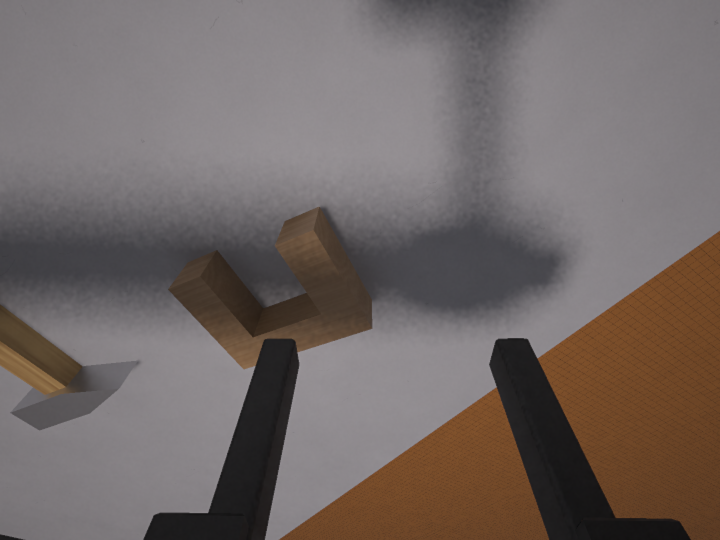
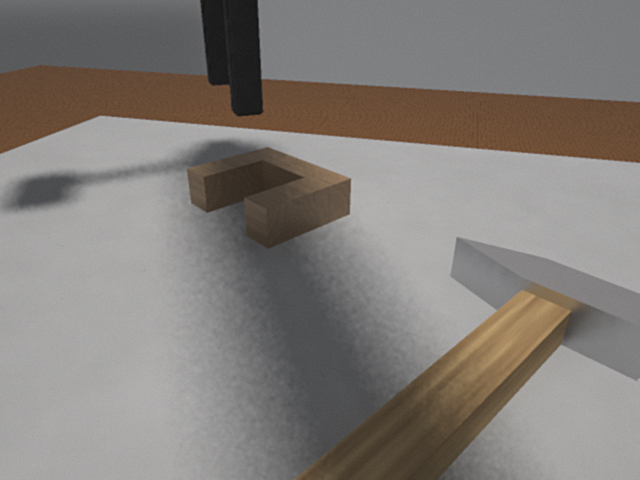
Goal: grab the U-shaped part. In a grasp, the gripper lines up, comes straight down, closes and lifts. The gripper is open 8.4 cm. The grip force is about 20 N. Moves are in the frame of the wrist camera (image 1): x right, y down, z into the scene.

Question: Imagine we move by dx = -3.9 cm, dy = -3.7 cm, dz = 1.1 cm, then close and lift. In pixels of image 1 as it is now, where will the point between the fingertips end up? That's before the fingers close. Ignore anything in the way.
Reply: [307, 267]

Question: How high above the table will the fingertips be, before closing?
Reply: 3.2 cm

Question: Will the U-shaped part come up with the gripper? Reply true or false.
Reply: false

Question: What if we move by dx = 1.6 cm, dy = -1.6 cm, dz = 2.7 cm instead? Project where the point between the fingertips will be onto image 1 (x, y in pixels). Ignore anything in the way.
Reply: [419, 307]

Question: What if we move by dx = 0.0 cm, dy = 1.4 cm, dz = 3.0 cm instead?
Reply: [388, 364]
